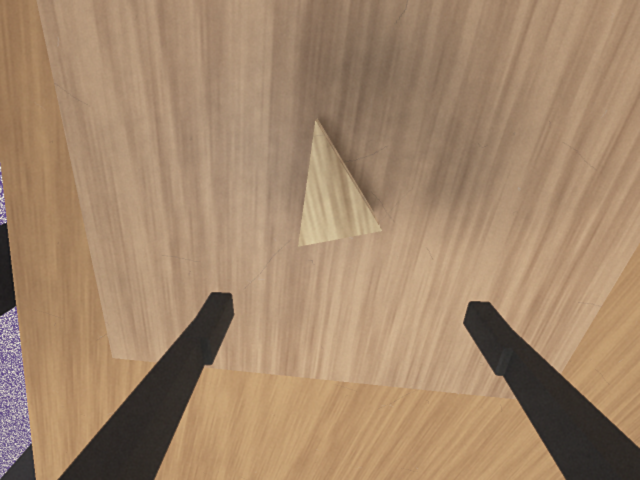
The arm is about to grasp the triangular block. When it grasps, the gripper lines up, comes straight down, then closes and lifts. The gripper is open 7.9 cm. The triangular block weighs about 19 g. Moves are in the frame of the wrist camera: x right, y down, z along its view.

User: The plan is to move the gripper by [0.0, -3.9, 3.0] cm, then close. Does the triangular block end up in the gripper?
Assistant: No

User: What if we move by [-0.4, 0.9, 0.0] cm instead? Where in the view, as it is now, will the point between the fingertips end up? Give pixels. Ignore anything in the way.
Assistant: [337, 333]

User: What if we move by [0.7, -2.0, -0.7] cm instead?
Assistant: [373, 251]

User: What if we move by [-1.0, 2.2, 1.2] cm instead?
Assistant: [320, 359]

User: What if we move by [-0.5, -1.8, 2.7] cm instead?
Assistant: [332, 253]
